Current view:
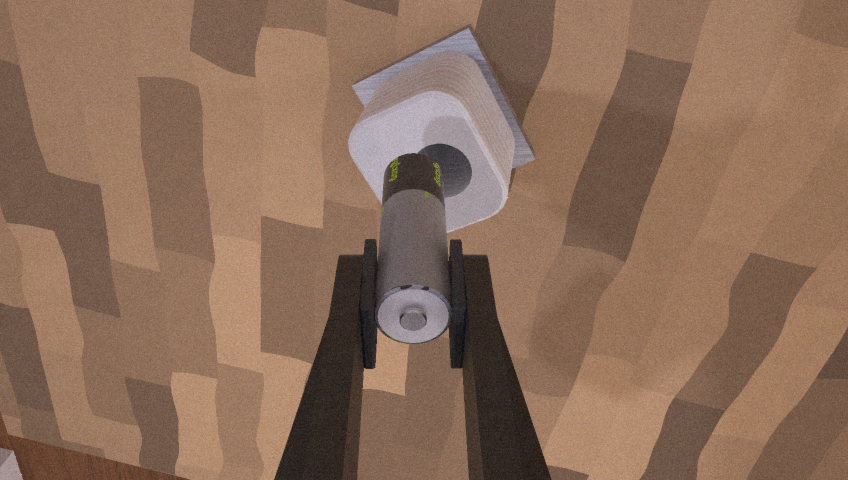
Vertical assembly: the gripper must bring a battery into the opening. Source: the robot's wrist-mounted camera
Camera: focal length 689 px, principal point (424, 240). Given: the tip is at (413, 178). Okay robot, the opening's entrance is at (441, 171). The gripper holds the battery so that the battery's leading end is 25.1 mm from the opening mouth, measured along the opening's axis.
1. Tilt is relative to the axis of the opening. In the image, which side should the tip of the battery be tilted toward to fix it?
Right
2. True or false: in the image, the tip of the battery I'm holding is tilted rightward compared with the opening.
False
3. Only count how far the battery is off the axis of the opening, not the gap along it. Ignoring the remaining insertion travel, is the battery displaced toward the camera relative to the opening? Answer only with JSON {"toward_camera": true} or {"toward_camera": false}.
{"toward_camera": true}
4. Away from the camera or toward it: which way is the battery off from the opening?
toward
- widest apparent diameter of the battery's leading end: 59 px
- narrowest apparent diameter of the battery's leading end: 51 px
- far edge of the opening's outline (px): (433, 195)
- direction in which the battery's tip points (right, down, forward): [-0.01, -0.57, 0.82]
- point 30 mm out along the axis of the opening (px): (422, 230)
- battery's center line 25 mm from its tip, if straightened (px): (391, 237)
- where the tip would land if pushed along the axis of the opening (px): (430, 133)
